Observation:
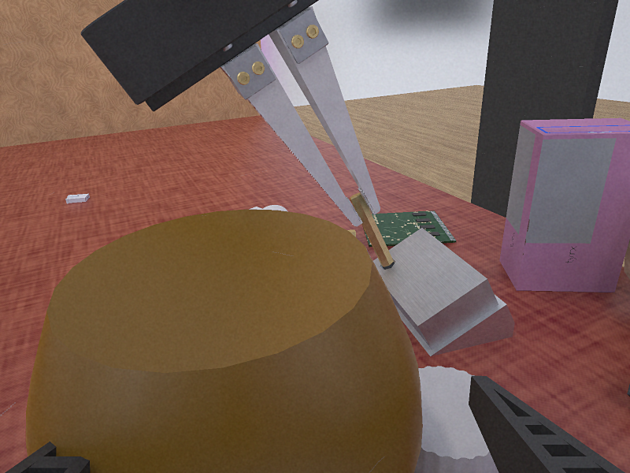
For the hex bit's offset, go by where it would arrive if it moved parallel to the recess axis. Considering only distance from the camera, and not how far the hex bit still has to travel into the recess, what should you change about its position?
Move it farther from the camera

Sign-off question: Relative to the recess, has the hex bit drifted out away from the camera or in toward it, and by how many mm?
In toward the camera, 2.5 mm

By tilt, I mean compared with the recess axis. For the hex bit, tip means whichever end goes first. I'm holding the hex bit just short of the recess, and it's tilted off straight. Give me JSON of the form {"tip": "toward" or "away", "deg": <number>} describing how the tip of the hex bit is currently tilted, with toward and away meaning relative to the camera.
{"tip": "toward", "deg": 15}
